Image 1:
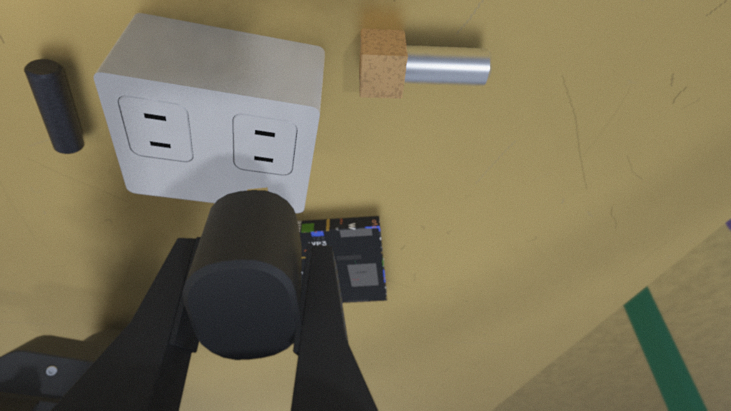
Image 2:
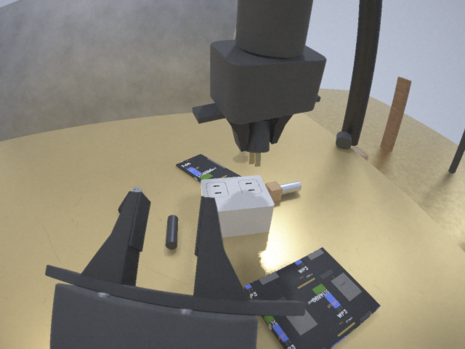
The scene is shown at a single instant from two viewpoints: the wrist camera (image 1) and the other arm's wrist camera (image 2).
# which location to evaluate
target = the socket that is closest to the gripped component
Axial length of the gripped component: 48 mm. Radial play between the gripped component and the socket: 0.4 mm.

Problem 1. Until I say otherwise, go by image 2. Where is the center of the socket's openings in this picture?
[249, 186]
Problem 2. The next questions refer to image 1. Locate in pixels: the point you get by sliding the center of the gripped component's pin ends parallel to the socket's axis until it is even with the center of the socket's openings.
[271, 148]
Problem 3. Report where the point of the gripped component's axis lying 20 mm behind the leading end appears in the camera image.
[255, 243]
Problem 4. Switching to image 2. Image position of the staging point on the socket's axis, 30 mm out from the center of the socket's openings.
[251, 163]
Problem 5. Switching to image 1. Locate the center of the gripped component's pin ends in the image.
[261, 206]
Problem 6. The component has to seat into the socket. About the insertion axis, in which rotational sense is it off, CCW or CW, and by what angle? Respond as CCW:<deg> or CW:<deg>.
CCW:13
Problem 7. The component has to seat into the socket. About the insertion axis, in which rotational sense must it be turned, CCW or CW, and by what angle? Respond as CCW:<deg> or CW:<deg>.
CW:13
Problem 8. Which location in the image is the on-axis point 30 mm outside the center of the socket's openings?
[251, 210]
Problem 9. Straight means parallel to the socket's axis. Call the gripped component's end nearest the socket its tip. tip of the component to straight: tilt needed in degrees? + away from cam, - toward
-19°
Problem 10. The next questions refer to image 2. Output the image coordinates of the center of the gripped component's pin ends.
[254, 165]
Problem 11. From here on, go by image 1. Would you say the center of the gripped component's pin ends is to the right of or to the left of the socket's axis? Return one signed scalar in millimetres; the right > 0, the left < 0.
+2.8
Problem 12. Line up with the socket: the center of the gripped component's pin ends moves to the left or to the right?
Left
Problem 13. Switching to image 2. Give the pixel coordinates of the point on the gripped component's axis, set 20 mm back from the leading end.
[254, 146]
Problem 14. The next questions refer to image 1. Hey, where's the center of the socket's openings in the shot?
[264, 146]
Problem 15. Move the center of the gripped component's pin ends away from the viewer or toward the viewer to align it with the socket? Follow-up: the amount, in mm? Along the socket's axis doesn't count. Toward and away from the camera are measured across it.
Toward, 0.1 mm
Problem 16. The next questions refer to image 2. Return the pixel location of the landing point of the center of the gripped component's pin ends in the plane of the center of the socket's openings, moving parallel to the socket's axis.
[252, 186]
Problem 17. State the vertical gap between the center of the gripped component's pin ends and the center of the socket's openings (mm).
27.5 mm
